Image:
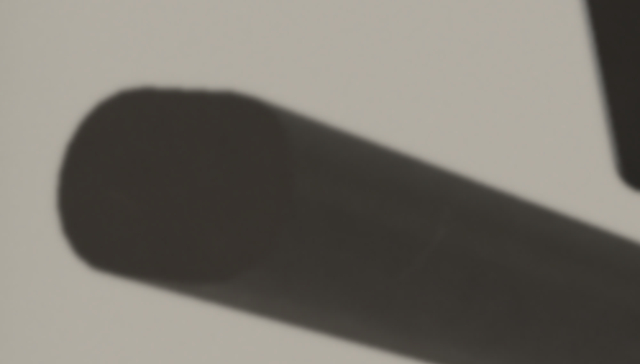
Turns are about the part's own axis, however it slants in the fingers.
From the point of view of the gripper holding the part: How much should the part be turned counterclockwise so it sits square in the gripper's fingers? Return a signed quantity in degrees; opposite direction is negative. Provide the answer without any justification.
-18
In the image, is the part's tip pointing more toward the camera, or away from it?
Toward
